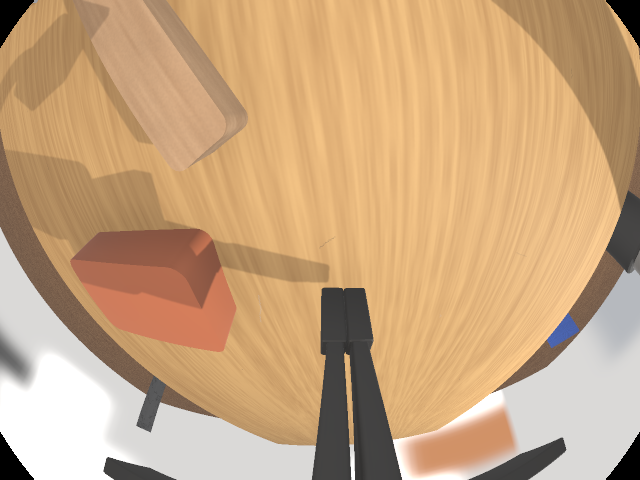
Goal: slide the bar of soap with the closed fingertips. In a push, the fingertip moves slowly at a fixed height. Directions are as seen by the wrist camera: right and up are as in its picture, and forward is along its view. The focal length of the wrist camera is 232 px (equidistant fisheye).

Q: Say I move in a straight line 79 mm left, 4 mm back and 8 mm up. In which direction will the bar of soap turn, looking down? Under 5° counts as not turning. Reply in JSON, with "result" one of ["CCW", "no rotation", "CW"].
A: {"result": "CCW"}

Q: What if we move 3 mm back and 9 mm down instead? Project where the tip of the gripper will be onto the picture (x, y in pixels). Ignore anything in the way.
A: (342, 318)
